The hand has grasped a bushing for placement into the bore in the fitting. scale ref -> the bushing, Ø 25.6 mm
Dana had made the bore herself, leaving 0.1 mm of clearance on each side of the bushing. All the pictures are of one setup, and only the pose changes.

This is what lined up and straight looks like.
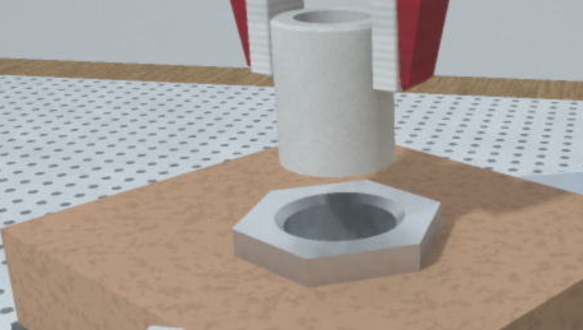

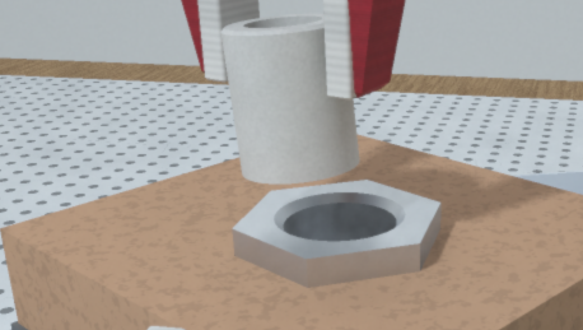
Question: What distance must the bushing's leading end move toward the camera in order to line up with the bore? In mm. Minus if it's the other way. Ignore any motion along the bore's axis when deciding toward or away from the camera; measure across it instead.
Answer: -3.3
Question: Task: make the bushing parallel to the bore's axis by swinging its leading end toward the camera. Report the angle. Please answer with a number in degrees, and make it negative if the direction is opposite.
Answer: -3
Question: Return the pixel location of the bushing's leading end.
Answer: (301, 165)

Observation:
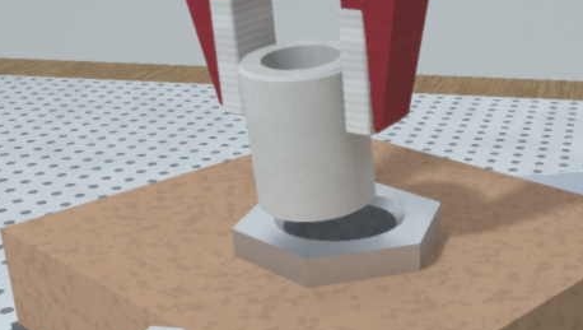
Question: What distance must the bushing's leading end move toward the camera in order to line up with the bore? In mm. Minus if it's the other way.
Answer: -5.6
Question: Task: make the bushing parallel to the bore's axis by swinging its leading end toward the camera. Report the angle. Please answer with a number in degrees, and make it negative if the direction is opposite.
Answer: 5
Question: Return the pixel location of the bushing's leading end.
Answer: (317, 194)

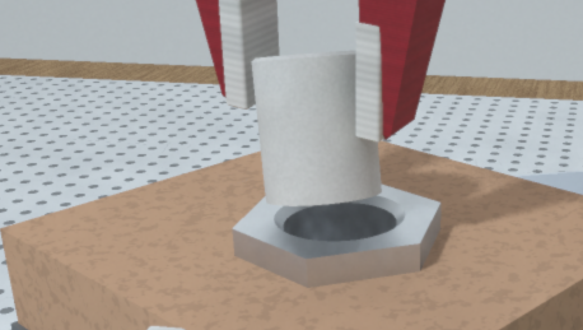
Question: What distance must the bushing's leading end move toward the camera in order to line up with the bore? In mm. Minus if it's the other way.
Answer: -3.0
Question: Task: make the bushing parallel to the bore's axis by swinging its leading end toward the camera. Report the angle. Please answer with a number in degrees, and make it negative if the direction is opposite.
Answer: -13
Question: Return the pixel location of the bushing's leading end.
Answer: (324, 196)

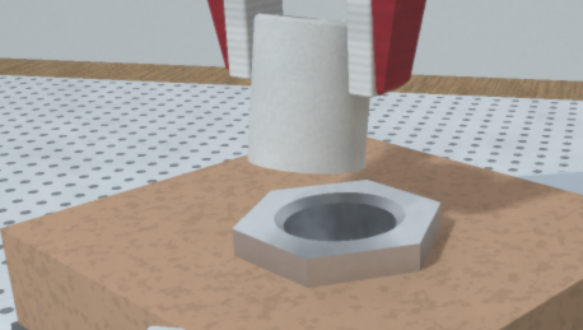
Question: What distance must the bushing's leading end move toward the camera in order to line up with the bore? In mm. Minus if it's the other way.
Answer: -1.5
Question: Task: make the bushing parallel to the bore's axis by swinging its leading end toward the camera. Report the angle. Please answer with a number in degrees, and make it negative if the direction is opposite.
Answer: -9
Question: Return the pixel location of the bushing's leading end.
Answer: (306, 162)
